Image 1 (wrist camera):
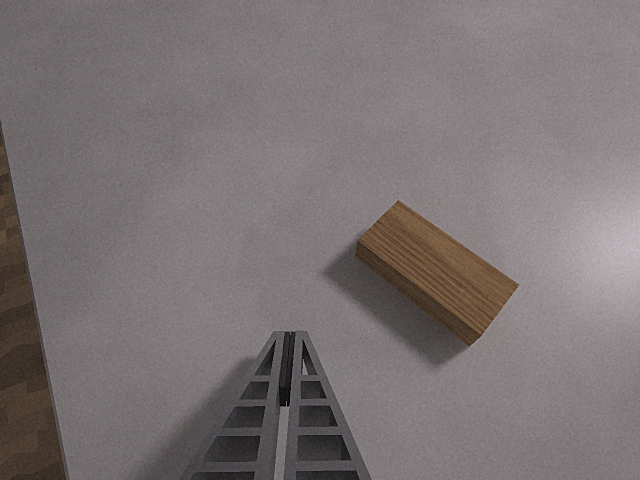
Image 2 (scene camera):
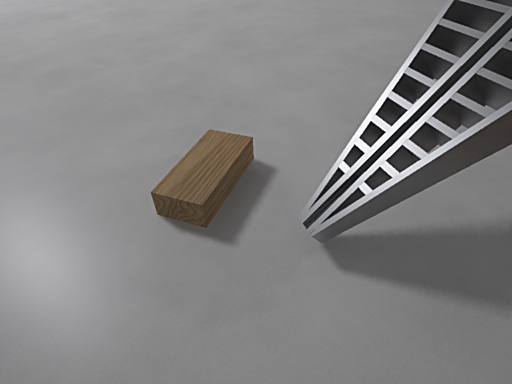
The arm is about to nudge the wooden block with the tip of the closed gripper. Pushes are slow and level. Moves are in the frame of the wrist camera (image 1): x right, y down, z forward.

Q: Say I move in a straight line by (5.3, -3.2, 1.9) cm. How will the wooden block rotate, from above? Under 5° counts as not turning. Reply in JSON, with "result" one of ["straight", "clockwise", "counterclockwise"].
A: {"result": "clockwise"}

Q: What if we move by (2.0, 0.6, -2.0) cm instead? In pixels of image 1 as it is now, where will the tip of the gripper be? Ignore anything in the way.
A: (344, 371)
